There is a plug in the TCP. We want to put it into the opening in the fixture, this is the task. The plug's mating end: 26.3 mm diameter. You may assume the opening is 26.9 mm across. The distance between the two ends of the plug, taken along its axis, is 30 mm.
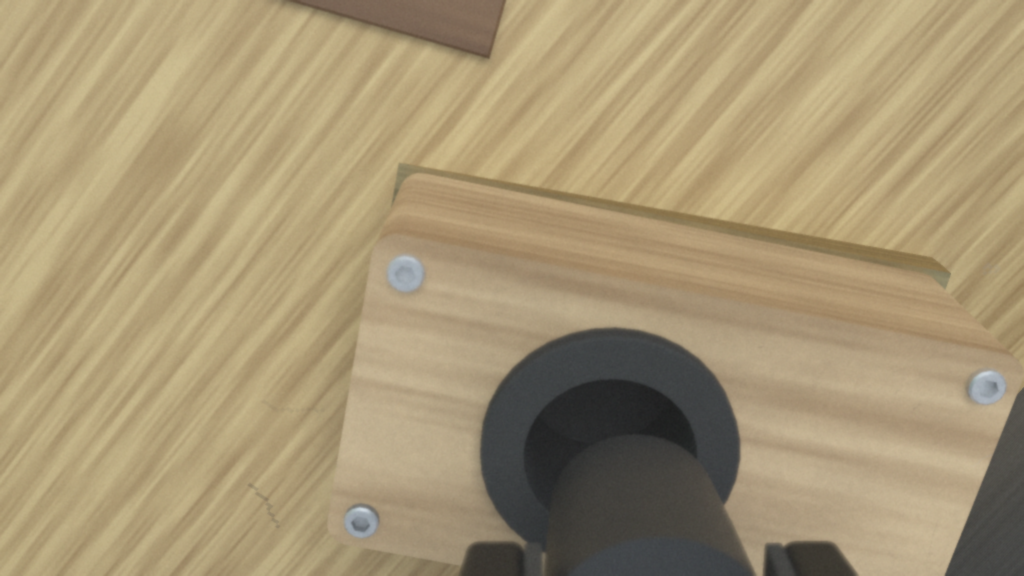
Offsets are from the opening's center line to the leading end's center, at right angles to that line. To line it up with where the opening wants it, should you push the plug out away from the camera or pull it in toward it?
Pull in
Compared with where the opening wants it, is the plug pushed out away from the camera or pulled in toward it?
Pushed out
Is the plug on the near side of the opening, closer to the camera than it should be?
No
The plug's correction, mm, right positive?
-2.2 mm
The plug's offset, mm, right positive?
2.2 mm
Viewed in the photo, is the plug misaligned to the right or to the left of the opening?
Right
